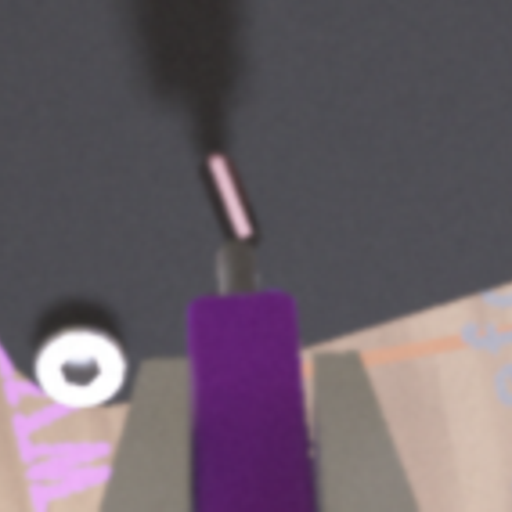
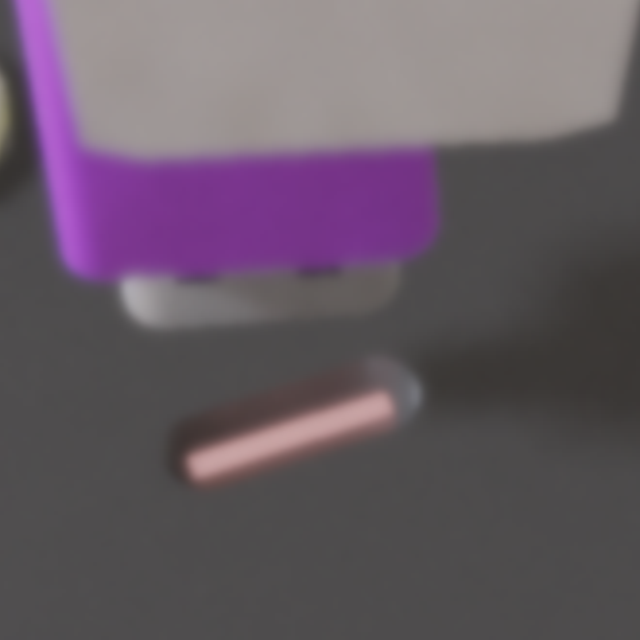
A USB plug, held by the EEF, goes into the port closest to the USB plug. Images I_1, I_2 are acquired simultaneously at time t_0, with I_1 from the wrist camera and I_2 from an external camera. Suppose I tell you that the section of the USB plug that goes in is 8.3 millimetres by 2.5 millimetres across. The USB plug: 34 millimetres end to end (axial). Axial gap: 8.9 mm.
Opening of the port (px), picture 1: [230, 204]
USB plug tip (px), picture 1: [237, 288]
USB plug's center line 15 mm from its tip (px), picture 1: [249, 444]
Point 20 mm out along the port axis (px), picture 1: [236, 386]
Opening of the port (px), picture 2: [290, 422]
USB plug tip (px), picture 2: [262, 288]
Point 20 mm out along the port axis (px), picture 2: [276, 81]
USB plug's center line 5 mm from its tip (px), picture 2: [252, 206]
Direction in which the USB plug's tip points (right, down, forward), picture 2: [0.06, 0.40, 0.91]
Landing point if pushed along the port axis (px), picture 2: [268, 432]
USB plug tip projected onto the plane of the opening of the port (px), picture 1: [235, 212]
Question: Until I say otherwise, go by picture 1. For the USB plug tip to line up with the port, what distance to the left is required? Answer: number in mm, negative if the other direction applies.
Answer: +0.3
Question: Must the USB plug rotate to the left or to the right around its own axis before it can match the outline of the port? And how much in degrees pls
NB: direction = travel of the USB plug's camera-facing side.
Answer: Left, 17.4 degrees
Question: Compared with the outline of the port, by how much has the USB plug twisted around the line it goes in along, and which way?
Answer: Clockwise, 17.4°.
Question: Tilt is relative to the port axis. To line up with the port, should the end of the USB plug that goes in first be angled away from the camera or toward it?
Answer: away
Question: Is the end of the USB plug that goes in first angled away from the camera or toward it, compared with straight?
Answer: toward
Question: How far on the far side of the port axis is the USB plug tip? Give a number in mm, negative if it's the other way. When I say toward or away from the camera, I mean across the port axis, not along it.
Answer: +0.7
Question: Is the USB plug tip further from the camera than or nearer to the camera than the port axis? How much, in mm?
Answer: Further, 0.7 mm
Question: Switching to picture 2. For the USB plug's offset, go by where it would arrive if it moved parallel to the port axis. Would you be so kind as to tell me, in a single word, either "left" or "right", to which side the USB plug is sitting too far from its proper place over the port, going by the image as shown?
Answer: left
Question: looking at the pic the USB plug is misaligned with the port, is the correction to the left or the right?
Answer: to the right
